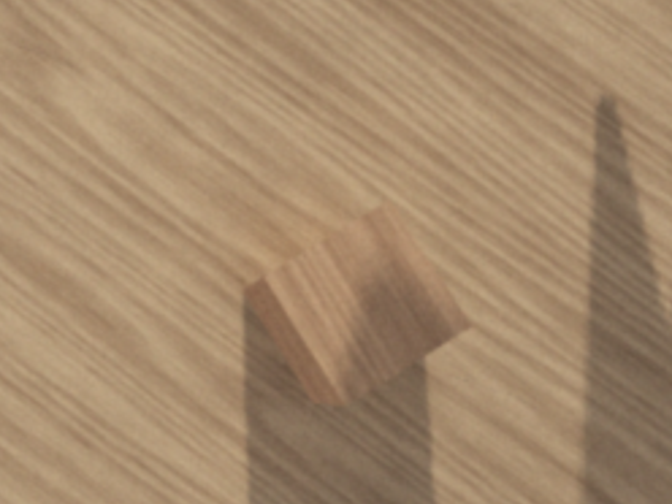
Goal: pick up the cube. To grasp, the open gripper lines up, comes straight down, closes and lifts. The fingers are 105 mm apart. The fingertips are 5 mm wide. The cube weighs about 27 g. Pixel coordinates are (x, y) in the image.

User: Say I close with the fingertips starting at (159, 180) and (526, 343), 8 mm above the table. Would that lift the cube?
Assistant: Yes
